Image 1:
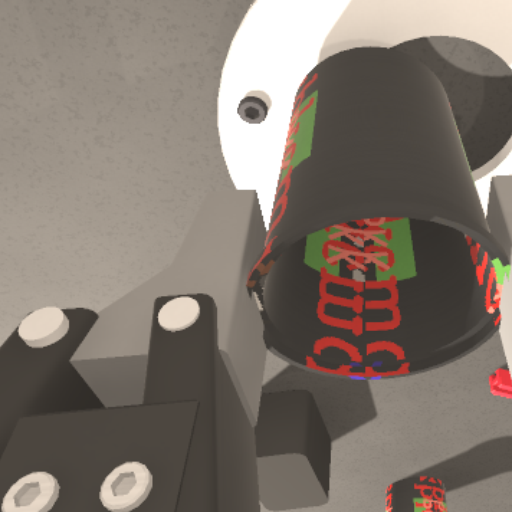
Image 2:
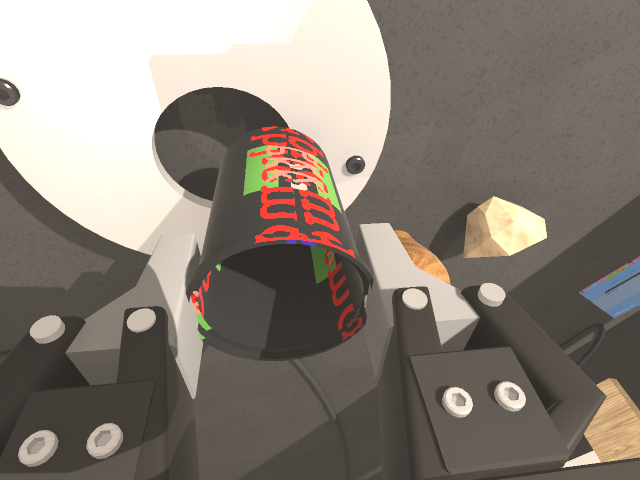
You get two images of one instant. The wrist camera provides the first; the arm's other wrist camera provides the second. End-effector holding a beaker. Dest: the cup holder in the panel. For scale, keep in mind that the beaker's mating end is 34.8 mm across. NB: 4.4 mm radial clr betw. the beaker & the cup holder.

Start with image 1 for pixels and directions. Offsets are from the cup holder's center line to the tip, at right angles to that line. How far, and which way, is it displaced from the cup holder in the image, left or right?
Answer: 14 mm left

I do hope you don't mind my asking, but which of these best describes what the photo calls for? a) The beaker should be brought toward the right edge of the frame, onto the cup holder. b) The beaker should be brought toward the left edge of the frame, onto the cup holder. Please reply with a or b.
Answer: a
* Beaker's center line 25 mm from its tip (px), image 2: [278, 228]

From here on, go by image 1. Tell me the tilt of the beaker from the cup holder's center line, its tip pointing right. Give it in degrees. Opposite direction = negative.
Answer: -1

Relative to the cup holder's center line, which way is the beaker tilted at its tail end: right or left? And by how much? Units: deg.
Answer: 1° right

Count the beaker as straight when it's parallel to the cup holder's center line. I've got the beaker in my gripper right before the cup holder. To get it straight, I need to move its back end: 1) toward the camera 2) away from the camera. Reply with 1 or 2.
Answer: 1

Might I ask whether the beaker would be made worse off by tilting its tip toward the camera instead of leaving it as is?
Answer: Yes
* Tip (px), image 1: [372, 118]
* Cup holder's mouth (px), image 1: [435, 122]
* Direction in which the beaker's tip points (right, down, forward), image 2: [-0.12, -0.67, 0.74]
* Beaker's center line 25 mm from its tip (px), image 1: [377, 192]
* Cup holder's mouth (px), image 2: [226, 156]

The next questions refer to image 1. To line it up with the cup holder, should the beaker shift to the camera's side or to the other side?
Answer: the other side

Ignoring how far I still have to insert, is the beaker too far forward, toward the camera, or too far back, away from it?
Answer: It's too far forward.
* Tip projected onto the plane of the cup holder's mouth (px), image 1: [372, 105]
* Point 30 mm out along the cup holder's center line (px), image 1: [449, 203]
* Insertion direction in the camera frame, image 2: [-0.14, -0.68, 0.71]
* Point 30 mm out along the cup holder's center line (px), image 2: [222, 217]
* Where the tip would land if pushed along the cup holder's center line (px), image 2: [274, 168]
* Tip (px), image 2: [275, 178]

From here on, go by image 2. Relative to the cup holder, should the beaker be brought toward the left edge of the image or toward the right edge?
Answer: It should be brought toward the left edge.

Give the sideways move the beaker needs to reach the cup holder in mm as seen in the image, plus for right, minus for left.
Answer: -15 mm

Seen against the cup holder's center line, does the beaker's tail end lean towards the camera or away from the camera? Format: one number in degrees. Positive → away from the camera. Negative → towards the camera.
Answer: -1
